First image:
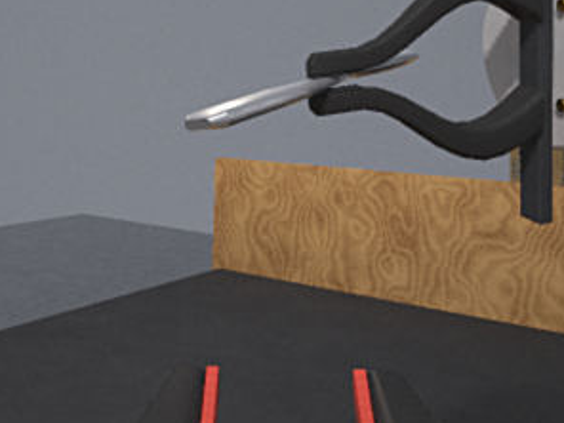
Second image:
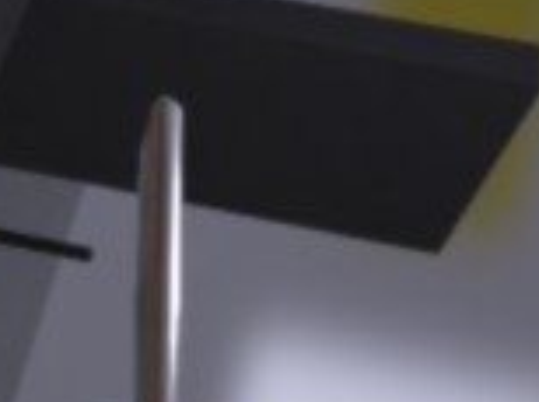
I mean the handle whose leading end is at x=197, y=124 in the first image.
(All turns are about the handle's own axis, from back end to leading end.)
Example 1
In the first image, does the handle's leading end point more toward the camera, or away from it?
Toward

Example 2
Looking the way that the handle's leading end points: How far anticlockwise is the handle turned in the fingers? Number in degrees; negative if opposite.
-10
